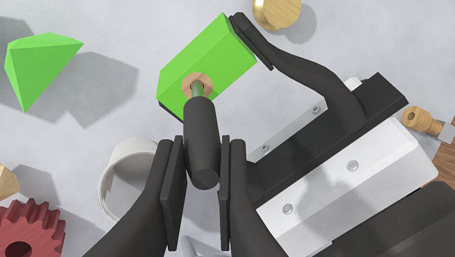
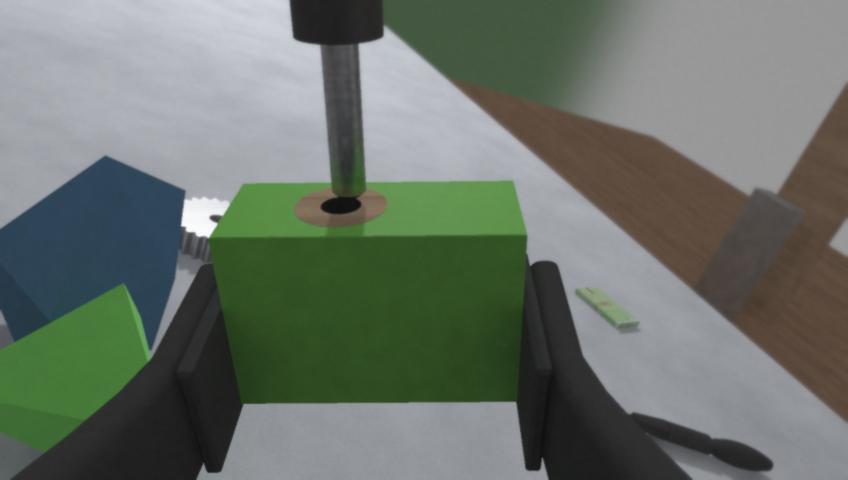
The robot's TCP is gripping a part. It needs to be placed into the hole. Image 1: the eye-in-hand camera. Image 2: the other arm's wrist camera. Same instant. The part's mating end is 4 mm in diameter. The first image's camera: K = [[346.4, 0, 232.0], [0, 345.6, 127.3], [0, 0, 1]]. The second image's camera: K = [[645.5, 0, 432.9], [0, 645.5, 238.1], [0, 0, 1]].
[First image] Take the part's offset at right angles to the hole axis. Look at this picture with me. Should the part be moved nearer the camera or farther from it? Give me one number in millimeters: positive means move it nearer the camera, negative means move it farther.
-1.4 mm
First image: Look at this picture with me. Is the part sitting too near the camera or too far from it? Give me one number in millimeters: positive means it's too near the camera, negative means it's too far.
+1.4 mm
